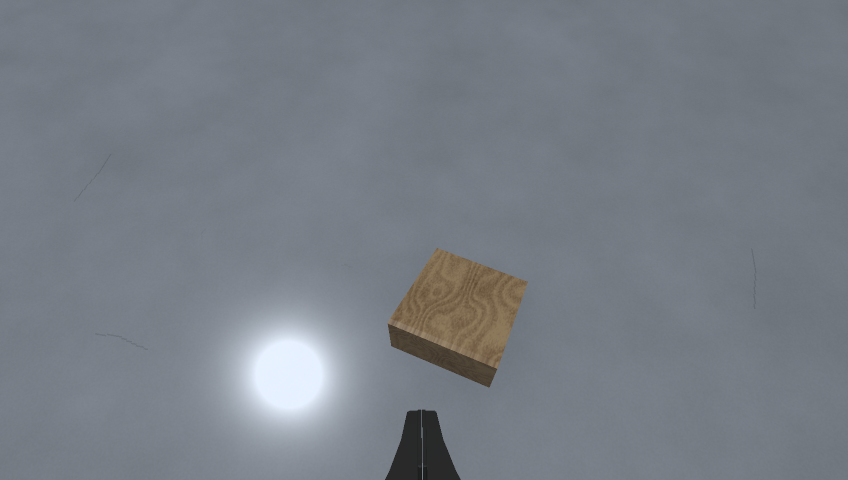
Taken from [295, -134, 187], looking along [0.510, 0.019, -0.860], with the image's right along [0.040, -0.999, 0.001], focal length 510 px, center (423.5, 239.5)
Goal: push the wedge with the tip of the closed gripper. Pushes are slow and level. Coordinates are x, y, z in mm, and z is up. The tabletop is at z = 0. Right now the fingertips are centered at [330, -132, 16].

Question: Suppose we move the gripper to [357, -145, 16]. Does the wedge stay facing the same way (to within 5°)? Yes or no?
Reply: No

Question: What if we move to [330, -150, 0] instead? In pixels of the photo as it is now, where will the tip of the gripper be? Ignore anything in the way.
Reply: [474, 427]
